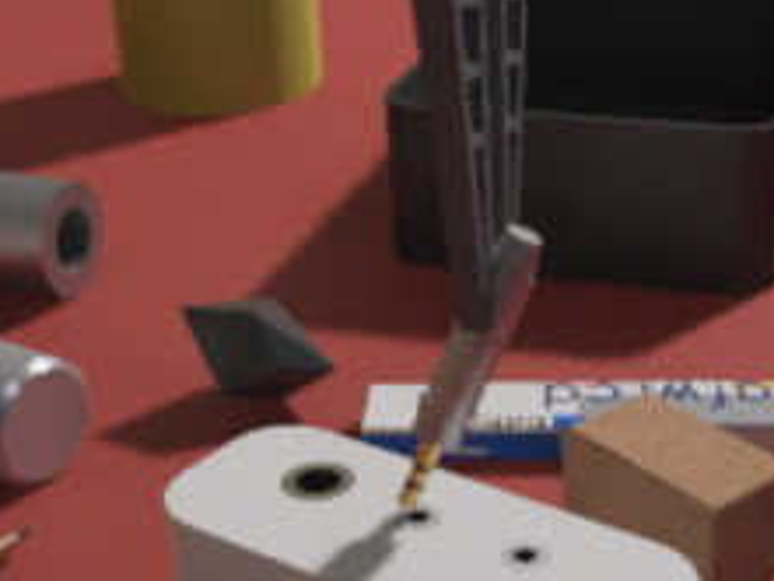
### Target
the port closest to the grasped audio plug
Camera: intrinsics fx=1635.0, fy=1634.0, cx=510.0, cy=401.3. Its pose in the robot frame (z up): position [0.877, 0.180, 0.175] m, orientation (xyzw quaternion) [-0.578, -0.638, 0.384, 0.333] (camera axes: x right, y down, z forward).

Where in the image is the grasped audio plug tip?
(405, 505)

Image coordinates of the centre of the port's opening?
(417, 517)

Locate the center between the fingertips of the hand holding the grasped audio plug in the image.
(488, 320)

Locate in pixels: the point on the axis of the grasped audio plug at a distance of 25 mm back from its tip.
(461, 377)

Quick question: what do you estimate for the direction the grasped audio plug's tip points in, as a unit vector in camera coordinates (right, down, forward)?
[-0.38, 0.84, 0.37]

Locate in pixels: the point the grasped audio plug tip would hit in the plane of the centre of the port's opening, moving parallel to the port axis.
(405, 514)

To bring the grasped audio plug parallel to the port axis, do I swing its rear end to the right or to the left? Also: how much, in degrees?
24.0° left

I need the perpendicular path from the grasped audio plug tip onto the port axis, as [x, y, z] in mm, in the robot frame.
[0.8, 2.1, 0.0]

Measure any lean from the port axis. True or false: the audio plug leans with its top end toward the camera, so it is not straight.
False

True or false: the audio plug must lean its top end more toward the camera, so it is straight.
True

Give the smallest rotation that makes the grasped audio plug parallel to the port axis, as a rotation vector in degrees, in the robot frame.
[23, 7, 0]

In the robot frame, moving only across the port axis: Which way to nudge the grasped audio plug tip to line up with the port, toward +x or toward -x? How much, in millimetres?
0.8 mm +x

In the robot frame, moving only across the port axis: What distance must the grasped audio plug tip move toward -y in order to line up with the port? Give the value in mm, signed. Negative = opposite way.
-2.1

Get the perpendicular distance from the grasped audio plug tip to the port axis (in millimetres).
2.2
